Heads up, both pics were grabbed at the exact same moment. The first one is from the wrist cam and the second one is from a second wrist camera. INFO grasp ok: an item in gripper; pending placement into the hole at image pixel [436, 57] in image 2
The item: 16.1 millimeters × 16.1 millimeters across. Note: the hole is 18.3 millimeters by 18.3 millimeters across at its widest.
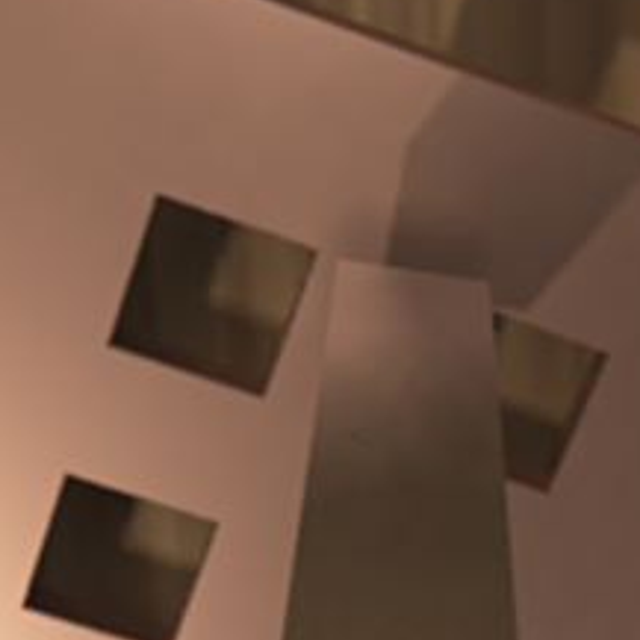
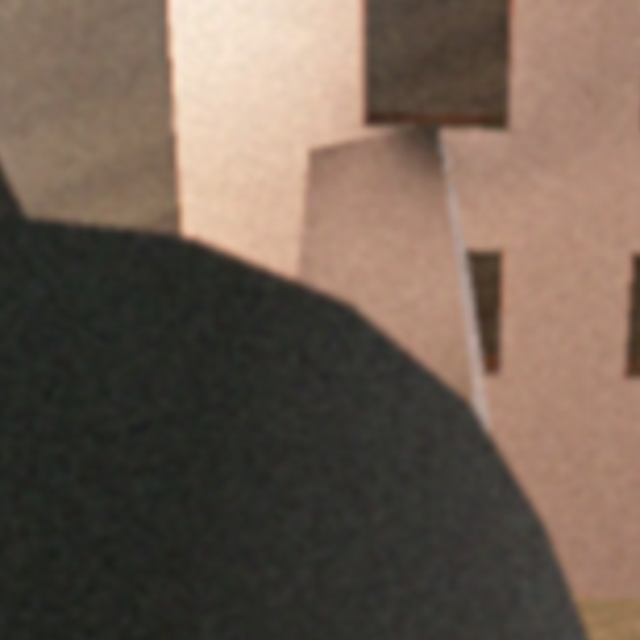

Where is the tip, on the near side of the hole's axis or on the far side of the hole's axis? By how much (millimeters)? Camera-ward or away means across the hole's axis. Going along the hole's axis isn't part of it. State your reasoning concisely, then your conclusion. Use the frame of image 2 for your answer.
Image 2: tip at (387, 192), hole at (436, 57)
Image 1: tip at (402, 338), hole at (504, 399)
Let g be the gap along the axis, d the offset away from image 2's camera, and s the offset to the right in image 2
s ≈ -4.1 mm
In image 2 it looks 16.9 mm out along the axis: 0.27 g + 0.96 d + 0.04 s = 16.9
In image 1 it looks -8.8 mm out along the axis: 0.36 g - 0.59 d + 0.72 s = -8.8
Solving: g = 8.8 mm, d = 15.3 mm
Final answer: 15.3 mm to the far side

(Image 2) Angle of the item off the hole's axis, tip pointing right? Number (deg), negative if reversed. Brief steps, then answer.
Tip at (387, 192)
30 mm back along its center line: (390, 297)
If it were straight, that would be at (373, 292)
The difference has a component of 18.2 px right
At about 9.47 px/mm, that's 18.2 / 9.47 = 1.9 mm
Its tail end leans asin(1.9 / 30) = 4° that way, so its tip points left
Final answer: -4

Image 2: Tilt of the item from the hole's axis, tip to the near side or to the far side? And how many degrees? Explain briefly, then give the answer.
Tip at (387, 192)
30 mm back along its center line: (390, 297)
If it were straight, that would be at (373, 292)
The difference has a component of 3.7 px to the far side
At about 8.56 px/mm, that's 3.7 / 8.56 = 0.4 mm
Its tail end leans asin(0.4 / 30) = 1° that way, so its tip points to the near side
Final answer: 1° to the near side

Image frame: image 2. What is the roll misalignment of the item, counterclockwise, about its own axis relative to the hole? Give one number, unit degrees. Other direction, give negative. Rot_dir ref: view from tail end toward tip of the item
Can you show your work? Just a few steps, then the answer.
Across its tip, its midline runs from (330, 204) to (444, 181)
Matched to the hole, that would run from (329, 193) to (445, 192)
So it's rolled about 12° counterclockwise
Final answer: +12
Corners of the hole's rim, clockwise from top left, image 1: (458, 300), (609, 354), (547, 493), (400, 444)
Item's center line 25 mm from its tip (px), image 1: (398, 434)
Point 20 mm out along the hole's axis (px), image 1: (518, 466)
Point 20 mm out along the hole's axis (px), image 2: (432, 106)
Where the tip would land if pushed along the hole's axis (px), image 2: (390, 168)
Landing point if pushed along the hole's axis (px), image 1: (400, 313)
